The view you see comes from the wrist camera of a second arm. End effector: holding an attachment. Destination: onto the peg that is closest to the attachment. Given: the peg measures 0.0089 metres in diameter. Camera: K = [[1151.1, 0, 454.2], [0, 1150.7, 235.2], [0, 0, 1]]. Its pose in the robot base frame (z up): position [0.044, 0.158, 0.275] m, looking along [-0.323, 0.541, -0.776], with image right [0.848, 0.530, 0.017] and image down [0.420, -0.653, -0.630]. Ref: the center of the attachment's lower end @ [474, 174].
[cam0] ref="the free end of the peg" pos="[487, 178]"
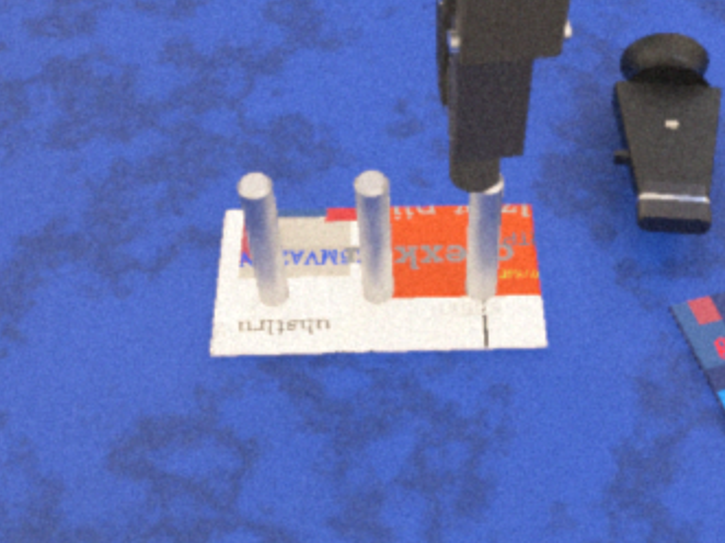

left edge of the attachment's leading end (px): [448, 173]
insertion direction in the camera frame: [-0.02, 0.63, 0.78]
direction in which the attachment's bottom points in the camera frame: [-0.02, 0.63, 0.78]
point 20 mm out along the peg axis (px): [490, 123]

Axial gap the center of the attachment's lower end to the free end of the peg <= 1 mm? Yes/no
yes
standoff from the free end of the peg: 0.1 mm
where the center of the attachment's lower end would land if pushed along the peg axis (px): [474, 175]
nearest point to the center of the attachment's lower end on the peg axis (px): [487, 177]

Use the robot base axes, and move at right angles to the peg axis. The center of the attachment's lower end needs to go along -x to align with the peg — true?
no

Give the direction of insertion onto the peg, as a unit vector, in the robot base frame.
[0.00, 0.00, -1.00]

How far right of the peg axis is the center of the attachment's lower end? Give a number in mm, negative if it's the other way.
-3.5

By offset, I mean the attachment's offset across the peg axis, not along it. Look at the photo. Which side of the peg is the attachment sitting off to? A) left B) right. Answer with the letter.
A

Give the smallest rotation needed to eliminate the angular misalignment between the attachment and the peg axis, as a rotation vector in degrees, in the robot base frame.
[0, 0, 0]

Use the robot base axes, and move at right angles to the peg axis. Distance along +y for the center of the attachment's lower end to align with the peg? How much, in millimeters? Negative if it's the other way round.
0.9
